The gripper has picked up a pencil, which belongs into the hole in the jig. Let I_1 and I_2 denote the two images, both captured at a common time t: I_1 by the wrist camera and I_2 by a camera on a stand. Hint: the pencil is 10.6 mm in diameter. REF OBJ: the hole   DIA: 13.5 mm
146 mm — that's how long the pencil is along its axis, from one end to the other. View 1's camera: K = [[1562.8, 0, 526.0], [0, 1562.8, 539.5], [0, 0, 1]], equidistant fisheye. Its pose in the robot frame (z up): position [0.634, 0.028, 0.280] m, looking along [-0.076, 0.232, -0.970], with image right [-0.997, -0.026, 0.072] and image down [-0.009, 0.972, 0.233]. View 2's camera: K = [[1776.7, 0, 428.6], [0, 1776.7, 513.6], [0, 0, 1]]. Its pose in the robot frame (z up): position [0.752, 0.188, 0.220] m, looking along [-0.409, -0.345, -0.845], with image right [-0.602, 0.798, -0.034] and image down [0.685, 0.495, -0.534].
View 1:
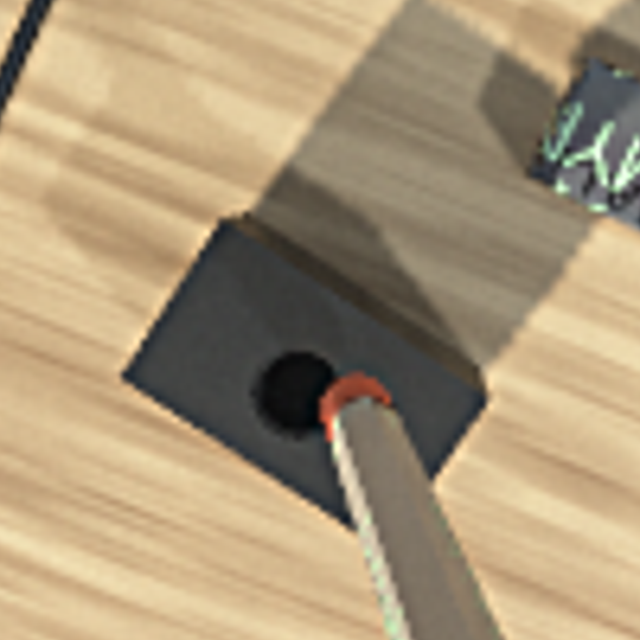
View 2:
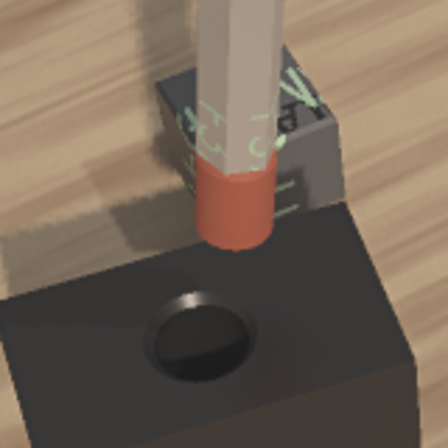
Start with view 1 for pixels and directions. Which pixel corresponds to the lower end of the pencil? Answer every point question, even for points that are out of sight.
[355, 406]
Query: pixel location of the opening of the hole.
[299, 392]
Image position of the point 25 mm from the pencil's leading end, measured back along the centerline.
[371, 449]
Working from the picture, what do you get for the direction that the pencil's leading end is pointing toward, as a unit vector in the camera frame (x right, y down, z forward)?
[-0.20, -0.32, 0.93]
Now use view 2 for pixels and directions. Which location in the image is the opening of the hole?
[200, 336]
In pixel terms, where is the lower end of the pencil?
[233, 226]
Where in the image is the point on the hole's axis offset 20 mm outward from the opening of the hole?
[178, 242]
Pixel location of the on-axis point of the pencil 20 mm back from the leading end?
[237, 115]
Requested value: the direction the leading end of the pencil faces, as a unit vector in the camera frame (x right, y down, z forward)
[-0.11, 0.57, 0.81]
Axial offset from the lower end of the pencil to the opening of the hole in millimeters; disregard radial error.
14.1 mm
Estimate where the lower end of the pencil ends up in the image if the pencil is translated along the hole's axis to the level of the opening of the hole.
[246, 292]
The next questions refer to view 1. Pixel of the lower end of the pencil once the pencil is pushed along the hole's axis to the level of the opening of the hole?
[358, 393]
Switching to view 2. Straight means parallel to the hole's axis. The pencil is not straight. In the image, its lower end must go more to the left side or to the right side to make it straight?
right
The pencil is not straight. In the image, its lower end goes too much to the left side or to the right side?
left
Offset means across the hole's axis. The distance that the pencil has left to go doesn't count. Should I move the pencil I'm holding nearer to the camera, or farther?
I should move it nearer.
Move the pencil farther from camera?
No
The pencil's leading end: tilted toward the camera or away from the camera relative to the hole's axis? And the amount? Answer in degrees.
Toward, 1°
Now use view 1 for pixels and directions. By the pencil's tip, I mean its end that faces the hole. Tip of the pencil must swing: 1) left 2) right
2
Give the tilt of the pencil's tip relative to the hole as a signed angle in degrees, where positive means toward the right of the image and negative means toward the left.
-7°
